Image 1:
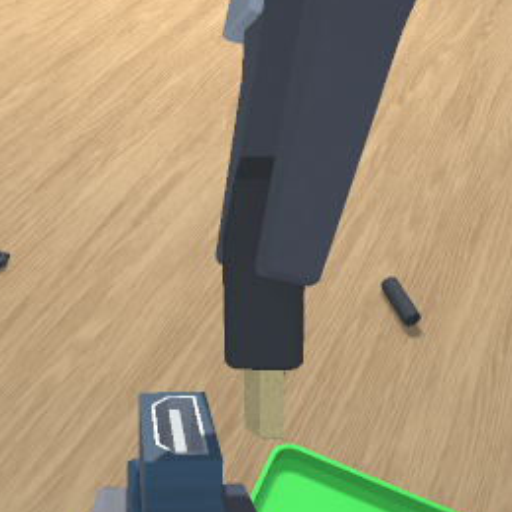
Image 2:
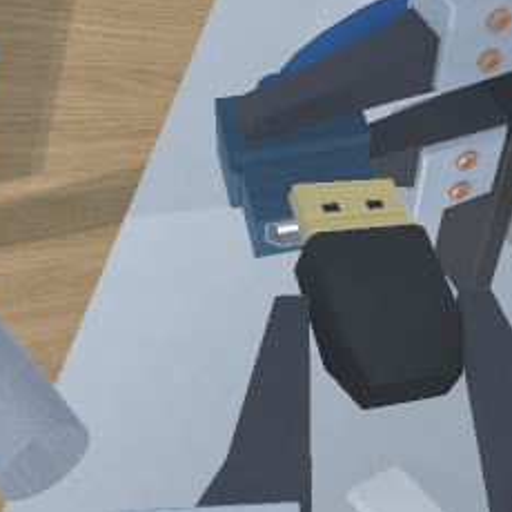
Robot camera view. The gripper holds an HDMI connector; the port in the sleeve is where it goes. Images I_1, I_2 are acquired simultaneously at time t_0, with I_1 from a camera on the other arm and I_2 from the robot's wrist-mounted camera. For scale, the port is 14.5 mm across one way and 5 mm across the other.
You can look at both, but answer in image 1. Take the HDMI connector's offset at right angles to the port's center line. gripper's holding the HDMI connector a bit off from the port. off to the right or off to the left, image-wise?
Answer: to the right
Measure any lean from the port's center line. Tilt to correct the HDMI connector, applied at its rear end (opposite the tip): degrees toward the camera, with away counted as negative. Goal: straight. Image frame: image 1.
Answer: -3°
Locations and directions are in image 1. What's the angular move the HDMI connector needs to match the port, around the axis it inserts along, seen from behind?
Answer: 12 degrees counterclockwise
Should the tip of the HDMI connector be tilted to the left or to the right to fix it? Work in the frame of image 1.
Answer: The tip should be tilted to the left.
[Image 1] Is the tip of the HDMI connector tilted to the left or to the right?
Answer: The tip is tilted to the right.
